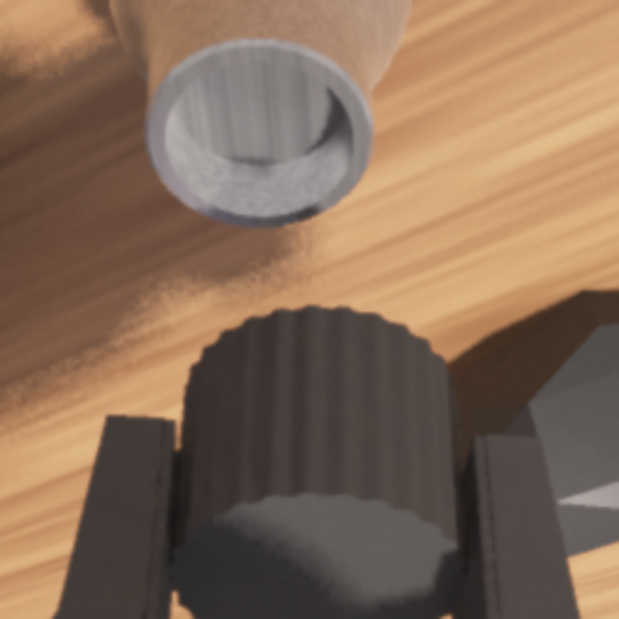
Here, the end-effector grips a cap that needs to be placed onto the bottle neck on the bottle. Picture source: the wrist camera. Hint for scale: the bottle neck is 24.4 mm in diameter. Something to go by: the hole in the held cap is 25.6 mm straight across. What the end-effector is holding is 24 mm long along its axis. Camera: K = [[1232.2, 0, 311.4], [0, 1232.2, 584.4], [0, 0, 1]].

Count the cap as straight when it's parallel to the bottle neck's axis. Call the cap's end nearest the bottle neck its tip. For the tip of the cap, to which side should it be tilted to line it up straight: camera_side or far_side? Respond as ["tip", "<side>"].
["tip", "camera_side"]
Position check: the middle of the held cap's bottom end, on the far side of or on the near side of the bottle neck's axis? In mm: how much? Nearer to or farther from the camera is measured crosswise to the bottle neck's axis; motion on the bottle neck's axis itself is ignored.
far side, 18 mm
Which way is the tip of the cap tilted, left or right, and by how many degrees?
Right, 2 degrees
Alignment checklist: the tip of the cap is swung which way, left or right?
right
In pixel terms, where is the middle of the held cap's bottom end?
(319,403)
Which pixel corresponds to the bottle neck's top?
(259,143)
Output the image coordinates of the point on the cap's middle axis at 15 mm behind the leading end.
(318,513)
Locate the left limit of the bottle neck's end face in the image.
(149,144)
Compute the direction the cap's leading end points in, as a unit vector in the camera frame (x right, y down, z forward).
[0.01, -0.84, 0.54]
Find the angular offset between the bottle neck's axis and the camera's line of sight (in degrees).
39 deg
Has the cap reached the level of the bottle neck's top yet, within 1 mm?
no
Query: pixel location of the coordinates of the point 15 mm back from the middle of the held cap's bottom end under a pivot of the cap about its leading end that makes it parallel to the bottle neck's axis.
(322,516)
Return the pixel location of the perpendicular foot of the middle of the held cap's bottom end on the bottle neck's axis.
(258,286)
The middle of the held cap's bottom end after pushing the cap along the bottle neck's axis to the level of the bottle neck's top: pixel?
(316,267)
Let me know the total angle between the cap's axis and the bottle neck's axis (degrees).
2 deg
